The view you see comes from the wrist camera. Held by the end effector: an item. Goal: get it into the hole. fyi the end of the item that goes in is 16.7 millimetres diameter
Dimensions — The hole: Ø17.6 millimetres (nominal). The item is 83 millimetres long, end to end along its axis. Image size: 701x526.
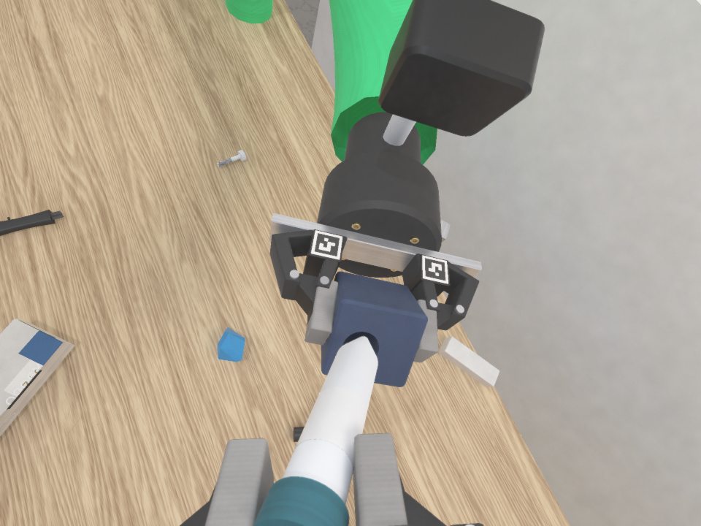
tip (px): (363, 340)
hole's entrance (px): (360, 348)
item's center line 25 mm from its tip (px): (351, 376)
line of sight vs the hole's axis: 33°
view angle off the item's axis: 33°
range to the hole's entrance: 16.7 cm
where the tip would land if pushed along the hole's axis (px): (360, 328)
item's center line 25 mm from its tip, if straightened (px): (372, 376)

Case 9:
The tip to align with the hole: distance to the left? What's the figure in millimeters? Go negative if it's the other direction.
2.1

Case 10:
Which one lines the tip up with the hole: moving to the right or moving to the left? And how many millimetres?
left, 2.1 mm

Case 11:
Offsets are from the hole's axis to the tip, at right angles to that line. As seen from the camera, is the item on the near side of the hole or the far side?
near

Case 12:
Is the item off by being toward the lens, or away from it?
Toward the lens, 10.4 mm.

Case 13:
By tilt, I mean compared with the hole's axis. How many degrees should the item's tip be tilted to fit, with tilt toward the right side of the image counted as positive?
-17°
